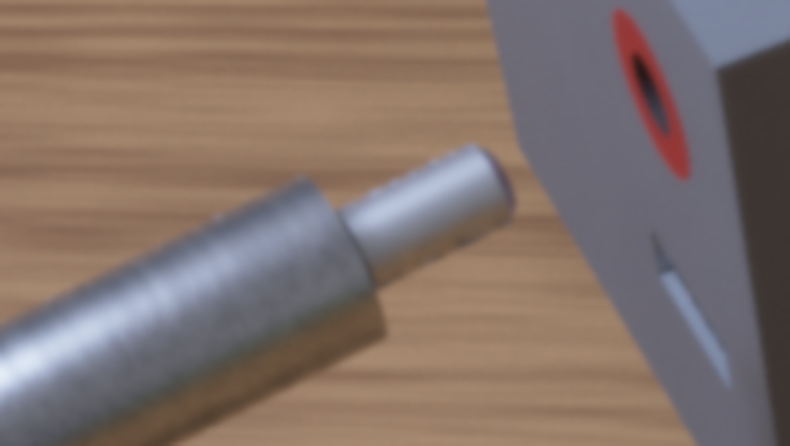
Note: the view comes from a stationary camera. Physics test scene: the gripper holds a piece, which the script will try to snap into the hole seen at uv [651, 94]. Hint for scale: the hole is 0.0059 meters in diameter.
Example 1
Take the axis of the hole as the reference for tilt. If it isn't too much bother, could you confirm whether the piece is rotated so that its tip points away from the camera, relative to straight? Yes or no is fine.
Yes

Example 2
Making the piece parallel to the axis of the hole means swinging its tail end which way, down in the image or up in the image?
Up

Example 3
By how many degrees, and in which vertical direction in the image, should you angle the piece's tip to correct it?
5° down

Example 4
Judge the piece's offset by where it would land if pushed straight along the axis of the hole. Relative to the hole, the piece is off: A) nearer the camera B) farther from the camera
A
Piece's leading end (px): [501, 178]
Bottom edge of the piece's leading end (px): [515, 206]
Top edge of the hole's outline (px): [634, 51]
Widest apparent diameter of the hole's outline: 92 px
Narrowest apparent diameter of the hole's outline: 18 px
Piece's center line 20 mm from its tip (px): [209, 324]
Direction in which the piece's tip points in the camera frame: [0.84, -0.46, 0.28]
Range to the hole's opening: 25.7 cm
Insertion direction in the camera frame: [0.89, -0.39, 0.23]

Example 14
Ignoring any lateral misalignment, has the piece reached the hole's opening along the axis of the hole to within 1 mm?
No
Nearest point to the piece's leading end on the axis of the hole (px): [474, 165]
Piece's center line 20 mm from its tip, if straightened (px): [195, 300]
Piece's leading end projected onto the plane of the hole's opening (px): [683, 106]
